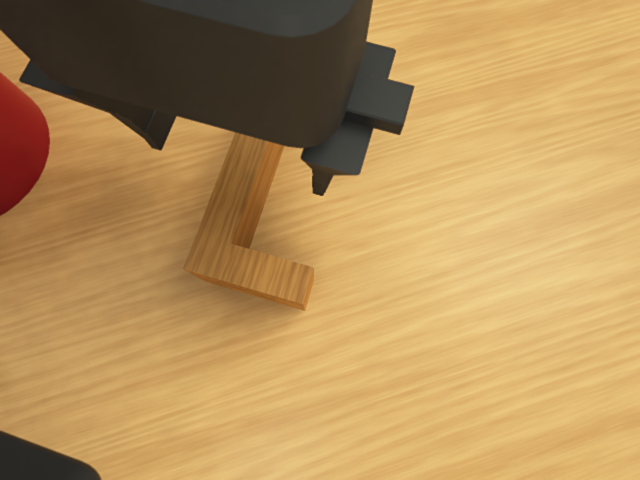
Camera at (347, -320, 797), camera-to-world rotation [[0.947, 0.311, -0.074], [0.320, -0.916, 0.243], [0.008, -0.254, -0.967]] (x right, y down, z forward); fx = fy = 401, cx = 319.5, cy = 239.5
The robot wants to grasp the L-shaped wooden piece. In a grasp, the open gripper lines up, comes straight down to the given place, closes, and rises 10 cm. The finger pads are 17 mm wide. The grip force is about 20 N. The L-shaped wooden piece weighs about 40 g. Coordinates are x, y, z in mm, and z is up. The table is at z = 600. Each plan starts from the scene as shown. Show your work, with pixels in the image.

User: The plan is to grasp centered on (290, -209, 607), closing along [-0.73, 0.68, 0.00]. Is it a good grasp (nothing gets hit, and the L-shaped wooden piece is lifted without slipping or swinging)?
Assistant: Open fingertips: (253, 58) and (311, 157)
Their height above the table: 7 mm
Way in: clear.
The fingers overlap it by 26 mm from their tips.
They meet a corner or a slope.
That's too steep for friction to hold.
Answer: No

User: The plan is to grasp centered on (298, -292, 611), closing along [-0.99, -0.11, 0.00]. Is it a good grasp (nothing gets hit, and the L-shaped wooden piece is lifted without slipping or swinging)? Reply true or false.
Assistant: Open fingertips: (168, 237) and (306, 267)
Their height above the table: 11 mm
Way in: a finger hits the L-shaped wooden piece at (301, 278).
Answer: false
